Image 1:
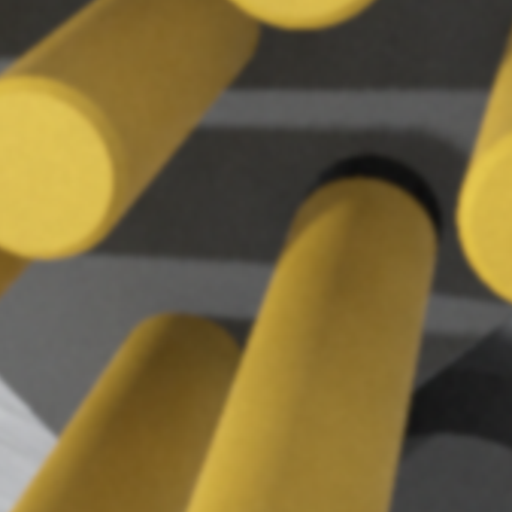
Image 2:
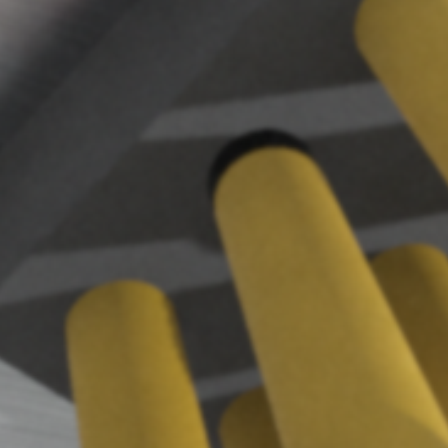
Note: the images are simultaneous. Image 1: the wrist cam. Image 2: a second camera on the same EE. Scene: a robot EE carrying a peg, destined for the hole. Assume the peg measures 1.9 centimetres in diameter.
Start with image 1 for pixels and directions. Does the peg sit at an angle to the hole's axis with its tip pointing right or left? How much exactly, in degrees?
left, 4°
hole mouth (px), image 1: [371, 222]
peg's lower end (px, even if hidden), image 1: [363, 242]
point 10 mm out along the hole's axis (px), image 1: [359, 249]
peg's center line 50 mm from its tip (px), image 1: [307, 445]
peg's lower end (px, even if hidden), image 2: [271, 199]
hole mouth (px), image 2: [263, 179]
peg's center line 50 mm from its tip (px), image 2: [328, 346]
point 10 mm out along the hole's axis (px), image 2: [274, 207]
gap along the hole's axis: 7.3 mm
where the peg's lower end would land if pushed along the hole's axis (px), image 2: [262, 179]
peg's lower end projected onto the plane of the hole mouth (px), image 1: [371, 223]
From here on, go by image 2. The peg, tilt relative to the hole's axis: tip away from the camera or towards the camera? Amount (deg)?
away, 5°
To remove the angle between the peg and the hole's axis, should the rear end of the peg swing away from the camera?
yes
